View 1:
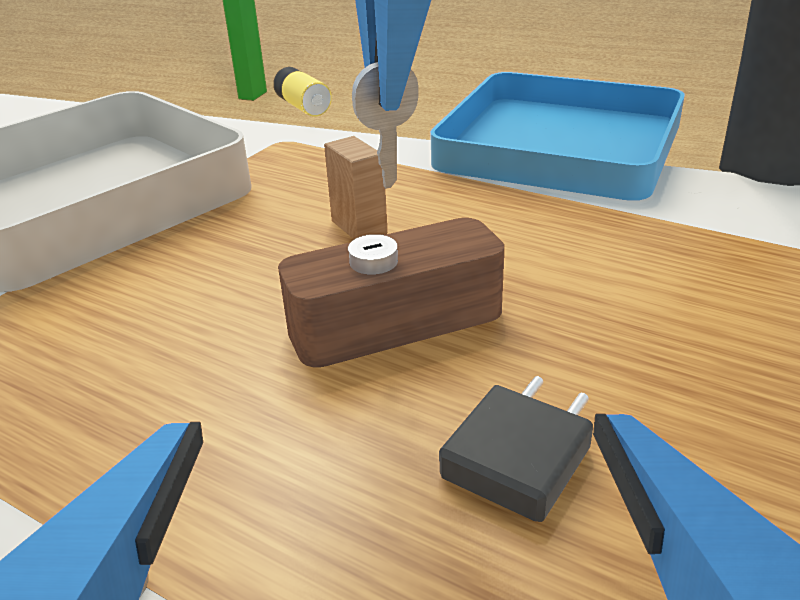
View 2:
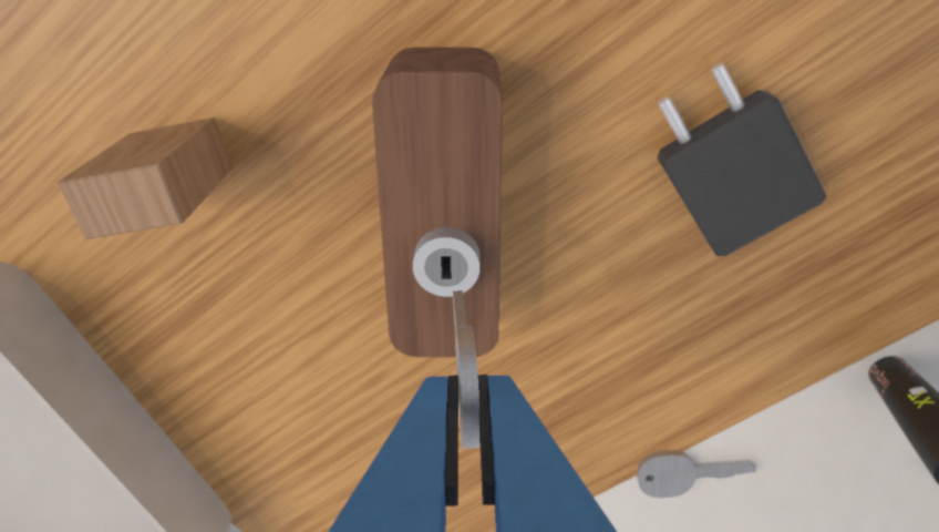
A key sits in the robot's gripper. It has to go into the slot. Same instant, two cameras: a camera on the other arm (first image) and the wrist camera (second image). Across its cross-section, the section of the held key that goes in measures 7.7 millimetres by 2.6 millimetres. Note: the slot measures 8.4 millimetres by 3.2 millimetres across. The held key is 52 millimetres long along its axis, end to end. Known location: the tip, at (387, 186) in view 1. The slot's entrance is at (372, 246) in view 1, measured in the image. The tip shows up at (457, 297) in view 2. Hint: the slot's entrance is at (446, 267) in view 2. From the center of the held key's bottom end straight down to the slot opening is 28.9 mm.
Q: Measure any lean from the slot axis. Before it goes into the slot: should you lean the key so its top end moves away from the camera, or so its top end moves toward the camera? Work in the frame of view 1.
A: away
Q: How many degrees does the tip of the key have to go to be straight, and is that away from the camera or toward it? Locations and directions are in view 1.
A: 4.9°, toward the camera
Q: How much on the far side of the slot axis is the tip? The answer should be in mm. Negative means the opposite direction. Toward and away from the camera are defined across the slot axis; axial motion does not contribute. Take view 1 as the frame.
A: -2.4
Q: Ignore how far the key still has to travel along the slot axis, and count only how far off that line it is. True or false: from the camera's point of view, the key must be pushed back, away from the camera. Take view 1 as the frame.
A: True
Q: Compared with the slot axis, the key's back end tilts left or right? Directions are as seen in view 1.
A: right
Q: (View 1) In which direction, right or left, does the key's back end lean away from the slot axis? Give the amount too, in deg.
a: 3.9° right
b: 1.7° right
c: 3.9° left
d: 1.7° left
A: b
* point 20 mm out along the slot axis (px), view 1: (369, 204)
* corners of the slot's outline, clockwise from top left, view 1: (362, 247), (380, 242), (383, 246), (364, 250)
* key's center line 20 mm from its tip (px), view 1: (386, 141)
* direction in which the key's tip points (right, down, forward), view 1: [0.00, 0.78, 0.63]
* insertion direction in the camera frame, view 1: [0.04, 0.83, 0.56]
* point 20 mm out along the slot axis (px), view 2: (442, 300)
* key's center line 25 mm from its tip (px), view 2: (463, 350)
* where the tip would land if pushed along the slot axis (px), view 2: (460, 249)
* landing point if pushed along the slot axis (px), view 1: (390, 248)
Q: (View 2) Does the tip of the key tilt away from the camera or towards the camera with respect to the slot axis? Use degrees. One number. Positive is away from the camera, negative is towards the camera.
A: +0.5
